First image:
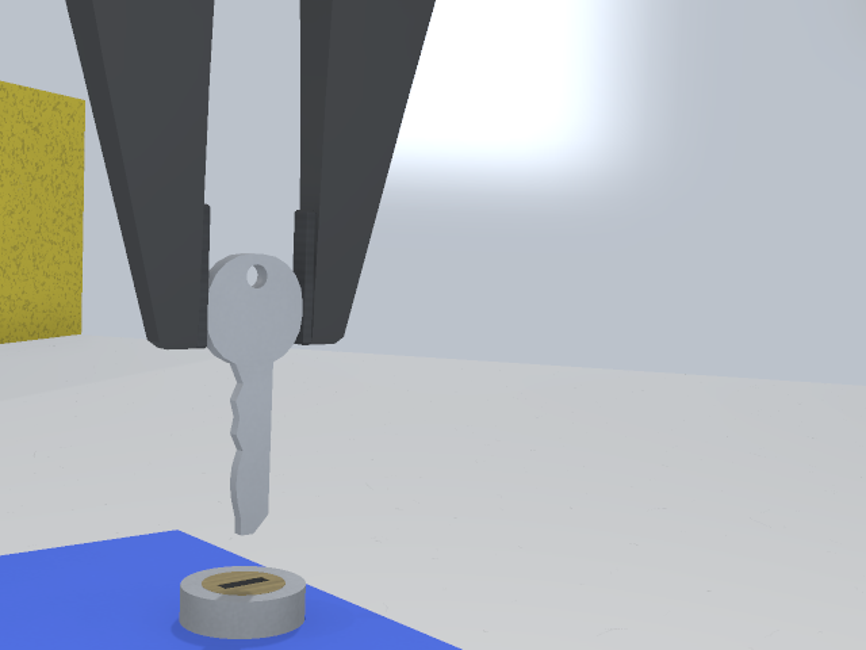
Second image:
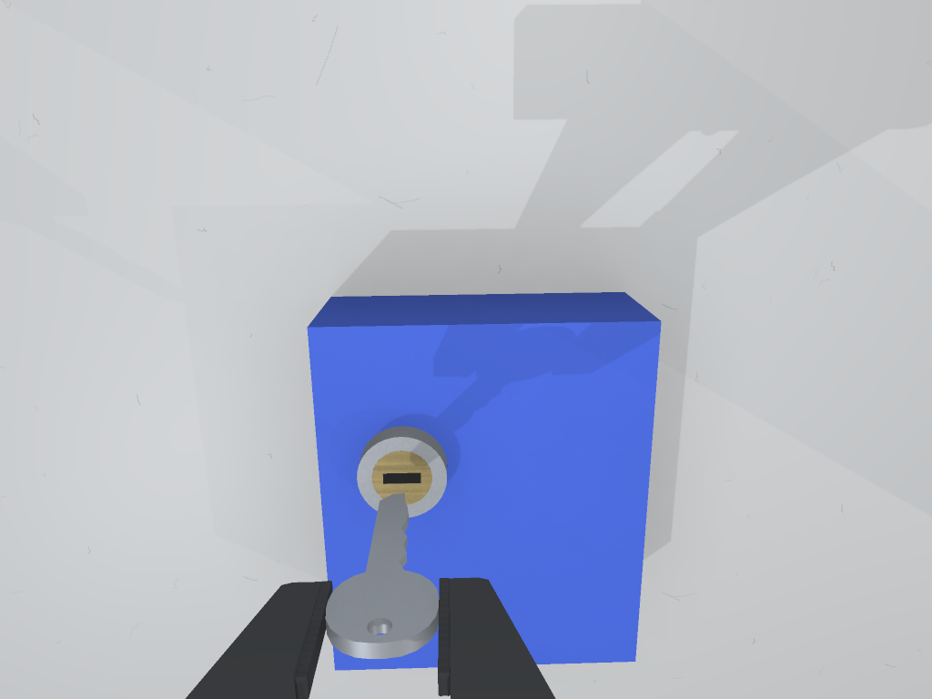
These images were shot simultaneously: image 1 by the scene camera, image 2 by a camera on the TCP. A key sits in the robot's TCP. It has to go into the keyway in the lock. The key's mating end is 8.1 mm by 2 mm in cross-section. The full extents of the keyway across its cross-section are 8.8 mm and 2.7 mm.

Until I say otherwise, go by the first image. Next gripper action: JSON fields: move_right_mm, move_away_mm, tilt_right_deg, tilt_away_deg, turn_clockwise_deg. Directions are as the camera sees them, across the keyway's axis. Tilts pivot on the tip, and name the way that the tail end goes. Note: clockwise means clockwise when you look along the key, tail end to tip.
{"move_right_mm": 0.1, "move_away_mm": -0.3, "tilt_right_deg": 0, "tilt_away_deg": 0, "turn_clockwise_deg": 0}
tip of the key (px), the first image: [244, 533]
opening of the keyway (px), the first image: [243, 583]
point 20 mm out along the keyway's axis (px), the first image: [246, 466]
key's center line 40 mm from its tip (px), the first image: [251, 297]
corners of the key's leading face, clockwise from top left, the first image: [234, 533], [247, 531], [253, 533], [241, 535]
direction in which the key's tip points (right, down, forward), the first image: [-0.04, 1.00, 0.07]
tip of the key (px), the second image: [399, 497]
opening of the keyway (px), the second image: [402, 478]
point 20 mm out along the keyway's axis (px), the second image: [395, 524]
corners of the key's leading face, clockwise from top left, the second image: [393, 493], [404, 493], [405, 501], [394, 501]
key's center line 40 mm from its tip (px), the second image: [382, 618]
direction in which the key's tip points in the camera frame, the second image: [-0.02, -0.29, 0.96]
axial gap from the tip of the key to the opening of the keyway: 8.5 mm
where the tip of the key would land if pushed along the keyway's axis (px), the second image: [401, 479]
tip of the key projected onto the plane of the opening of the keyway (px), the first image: [242, 582]
